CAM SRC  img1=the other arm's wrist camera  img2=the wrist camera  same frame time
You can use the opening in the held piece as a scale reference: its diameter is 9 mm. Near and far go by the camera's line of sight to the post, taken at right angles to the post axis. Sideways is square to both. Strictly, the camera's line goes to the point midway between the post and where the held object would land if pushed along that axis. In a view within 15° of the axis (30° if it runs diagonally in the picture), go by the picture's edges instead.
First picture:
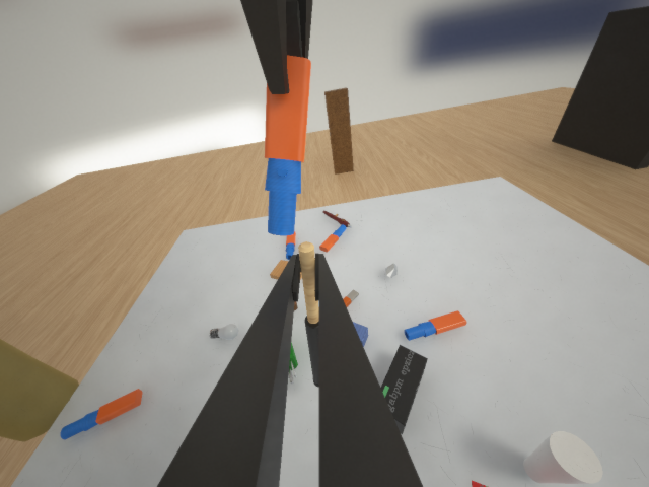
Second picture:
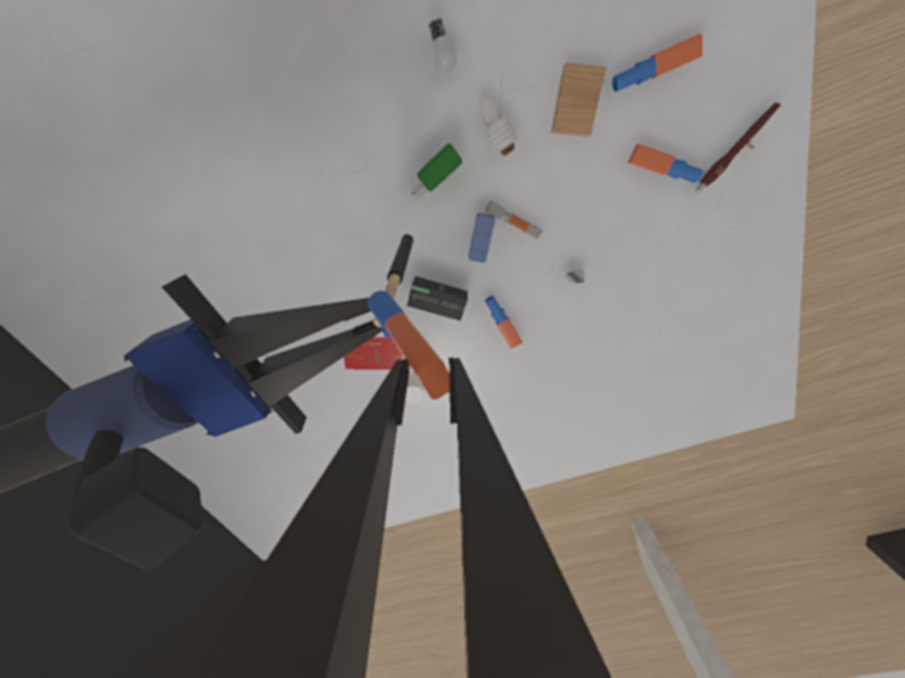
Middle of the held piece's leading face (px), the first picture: (281, 232)
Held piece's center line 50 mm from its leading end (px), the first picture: (286, 131)
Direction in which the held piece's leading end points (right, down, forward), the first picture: [-0.10, 0.96, 0.26]
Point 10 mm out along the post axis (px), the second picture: (377, 330)
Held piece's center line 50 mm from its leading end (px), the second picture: (410, 344)
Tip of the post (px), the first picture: (306, 244)
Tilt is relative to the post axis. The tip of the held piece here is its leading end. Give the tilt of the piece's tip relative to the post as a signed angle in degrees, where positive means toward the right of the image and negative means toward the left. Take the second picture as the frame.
-23°
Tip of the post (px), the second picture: (379, 322)
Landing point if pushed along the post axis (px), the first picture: (281, 237)
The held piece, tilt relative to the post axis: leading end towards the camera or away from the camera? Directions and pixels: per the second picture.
Away
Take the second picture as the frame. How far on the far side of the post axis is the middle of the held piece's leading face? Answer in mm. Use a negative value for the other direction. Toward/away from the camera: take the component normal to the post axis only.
-15
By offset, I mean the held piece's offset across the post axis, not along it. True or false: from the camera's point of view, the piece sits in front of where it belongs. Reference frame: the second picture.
True
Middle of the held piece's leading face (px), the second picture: (380, 301)
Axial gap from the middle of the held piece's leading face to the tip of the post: 3 mm
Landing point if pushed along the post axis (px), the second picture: (381, 299)
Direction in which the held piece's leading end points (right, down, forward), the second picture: [-0.45, -0.47, 0.76]
